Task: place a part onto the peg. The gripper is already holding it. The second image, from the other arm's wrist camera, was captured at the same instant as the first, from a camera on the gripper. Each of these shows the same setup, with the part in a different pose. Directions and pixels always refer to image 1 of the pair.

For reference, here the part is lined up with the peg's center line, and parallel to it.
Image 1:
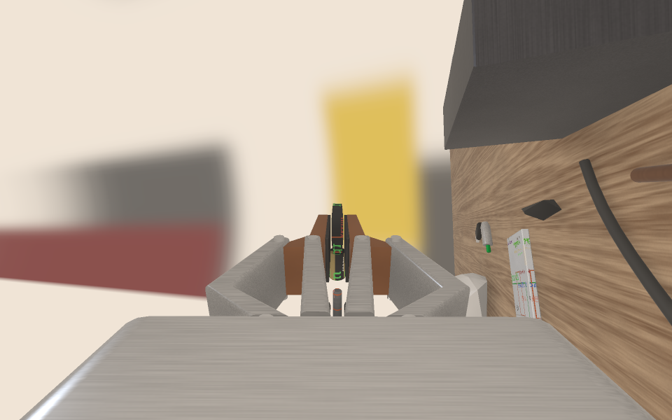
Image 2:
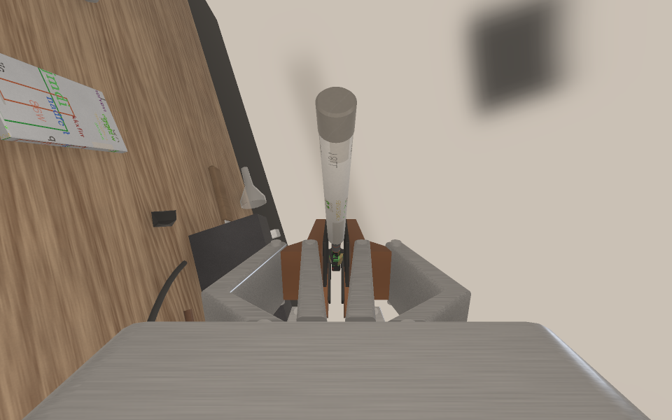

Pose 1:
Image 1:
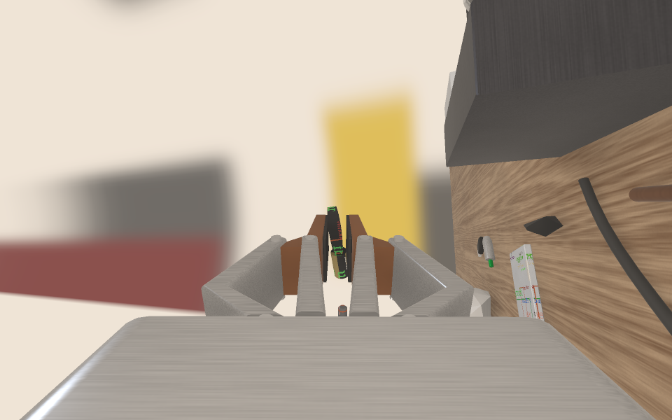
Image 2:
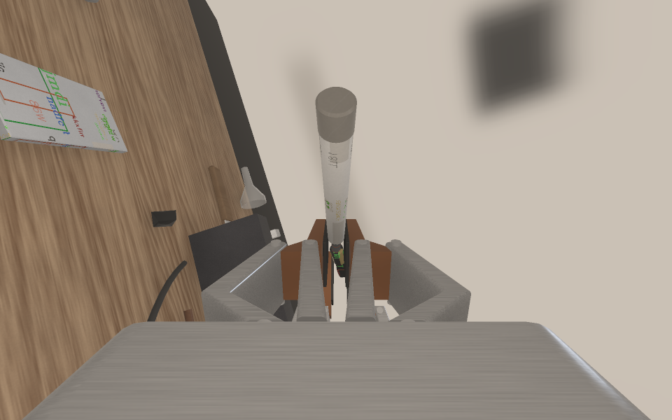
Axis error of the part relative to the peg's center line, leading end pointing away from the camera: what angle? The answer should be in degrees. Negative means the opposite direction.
12.0
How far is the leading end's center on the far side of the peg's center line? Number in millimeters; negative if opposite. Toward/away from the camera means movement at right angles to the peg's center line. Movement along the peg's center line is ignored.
6
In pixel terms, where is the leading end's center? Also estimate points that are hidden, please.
x=342, y=273
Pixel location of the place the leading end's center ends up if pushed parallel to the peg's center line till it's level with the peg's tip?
x=342, y=301

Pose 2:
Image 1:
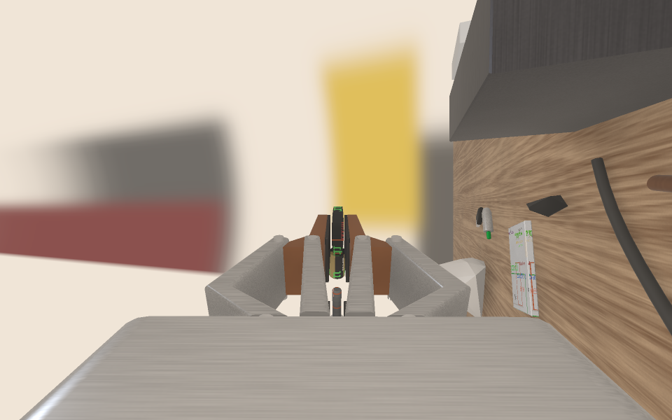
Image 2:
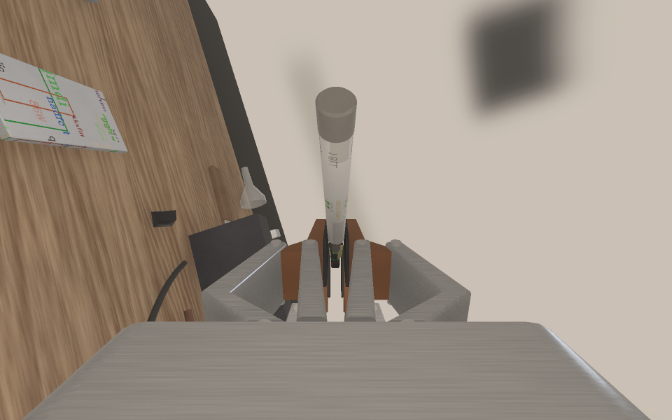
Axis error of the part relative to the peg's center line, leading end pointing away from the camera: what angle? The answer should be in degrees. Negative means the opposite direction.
4.0
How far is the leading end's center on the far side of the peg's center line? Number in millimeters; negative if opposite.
5
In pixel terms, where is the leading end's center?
x=337, y=274
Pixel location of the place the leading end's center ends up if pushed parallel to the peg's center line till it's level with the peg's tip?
x=337, y=283

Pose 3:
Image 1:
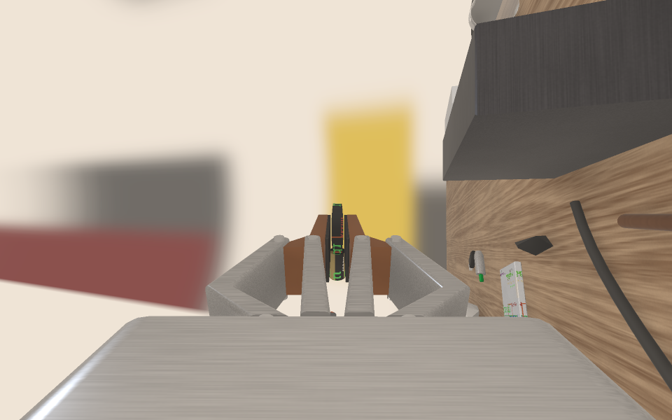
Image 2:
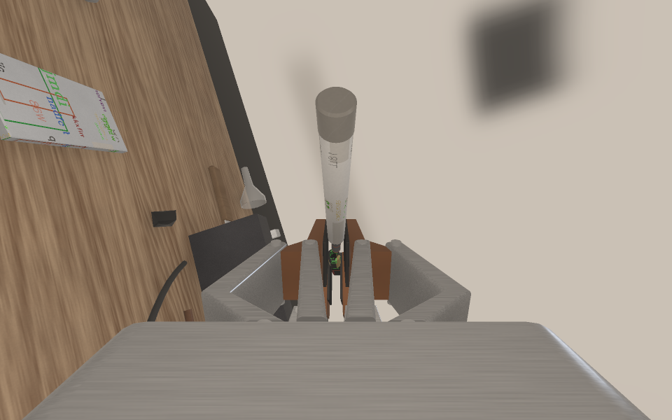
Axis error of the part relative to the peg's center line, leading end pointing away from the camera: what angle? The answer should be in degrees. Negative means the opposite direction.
3.9
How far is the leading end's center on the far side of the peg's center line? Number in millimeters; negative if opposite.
3
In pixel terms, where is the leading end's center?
x=337, y=276
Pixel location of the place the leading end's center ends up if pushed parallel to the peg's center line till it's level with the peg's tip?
x=334, y=311
